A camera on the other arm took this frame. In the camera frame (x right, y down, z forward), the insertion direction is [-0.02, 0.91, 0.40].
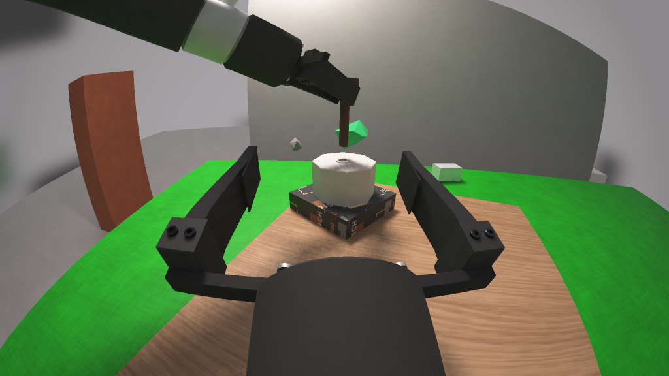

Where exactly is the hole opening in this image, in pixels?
(343, 160)
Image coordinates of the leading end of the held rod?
(343, 145)
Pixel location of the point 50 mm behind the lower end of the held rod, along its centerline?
(344, 106)
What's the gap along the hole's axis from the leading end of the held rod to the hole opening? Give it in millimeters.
15 mm
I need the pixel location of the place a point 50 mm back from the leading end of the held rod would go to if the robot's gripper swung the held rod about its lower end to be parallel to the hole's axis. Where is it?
(344, 106)
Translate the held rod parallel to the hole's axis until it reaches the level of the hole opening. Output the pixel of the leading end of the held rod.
(343, 156)
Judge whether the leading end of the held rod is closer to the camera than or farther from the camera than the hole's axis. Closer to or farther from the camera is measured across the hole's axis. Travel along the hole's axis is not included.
farther
